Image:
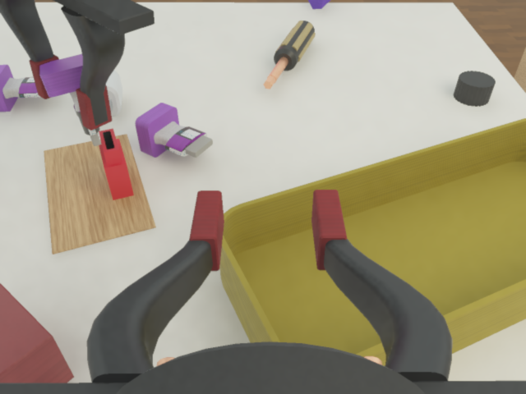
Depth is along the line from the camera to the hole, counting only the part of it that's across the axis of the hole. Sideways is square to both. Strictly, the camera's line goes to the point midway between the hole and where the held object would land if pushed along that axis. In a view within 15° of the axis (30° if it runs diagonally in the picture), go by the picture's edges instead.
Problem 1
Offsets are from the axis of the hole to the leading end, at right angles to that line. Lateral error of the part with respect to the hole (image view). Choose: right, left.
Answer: Left

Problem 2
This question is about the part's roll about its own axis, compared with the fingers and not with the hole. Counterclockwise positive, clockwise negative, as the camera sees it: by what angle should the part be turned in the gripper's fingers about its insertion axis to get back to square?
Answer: 27°

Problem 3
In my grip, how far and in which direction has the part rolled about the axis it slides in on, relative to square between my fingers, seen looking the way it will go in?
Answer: 27° clockwise

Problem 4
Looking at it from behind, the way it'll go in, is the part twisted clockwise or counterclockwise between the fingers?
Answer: clockwise

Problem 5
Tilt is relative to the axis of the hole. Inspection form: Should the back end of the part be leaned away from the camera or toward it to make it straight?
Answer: The back end should be leaned 13° toward the camera.

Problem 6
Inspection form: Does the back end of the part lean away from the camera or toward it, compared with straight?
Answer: The back end leans 13° away from the camera.

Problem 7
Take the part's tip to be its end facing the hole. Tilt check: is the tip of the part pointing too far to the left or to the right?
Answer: right

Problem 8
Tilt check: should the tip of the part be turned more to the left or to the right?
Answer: left

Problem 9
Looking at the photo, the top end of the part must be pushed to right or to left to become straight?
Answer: right
